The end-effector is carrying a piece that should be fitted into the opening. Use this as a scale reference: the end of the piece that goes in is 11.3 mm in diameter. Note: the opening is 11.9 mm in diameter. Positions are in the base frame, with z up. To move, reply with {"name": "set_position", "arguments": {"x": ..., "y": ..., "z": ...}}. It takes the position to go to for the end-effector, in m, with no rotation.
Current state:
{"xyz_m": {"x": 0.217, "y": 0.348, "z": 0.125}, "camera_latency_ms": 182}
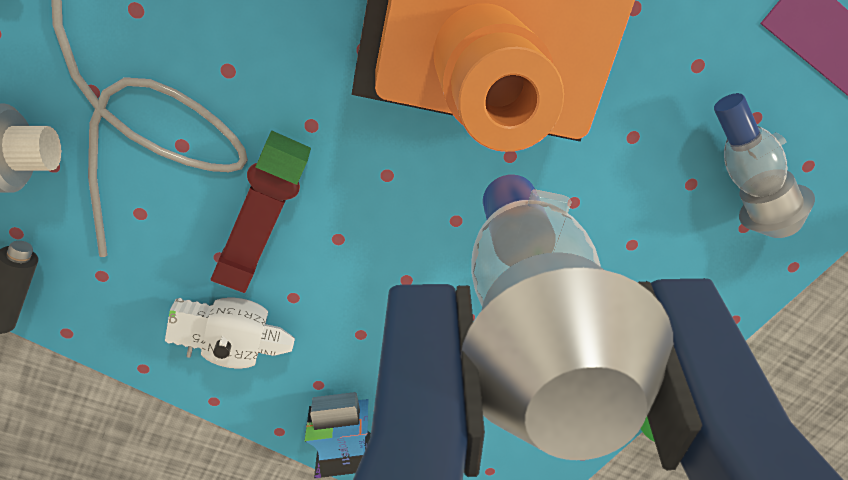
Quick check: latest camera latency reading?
182 ms
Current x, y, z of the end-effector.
{"x": 0.217, "y": 0.348, "z": 0.125}
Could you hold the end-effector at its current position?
{"name": "set_position", "arguments": {"x": 0.217, "y": 0.348, "z": 0.125}}
